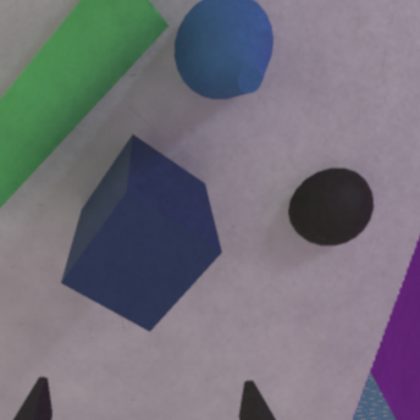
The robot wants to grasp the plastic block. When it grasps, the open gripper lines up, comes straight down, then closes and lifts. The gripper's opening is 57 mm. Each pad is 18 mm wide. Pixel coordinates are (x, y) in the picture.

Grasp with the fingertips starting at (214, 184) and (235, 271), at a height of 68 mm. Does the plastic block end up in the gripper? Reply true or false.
false
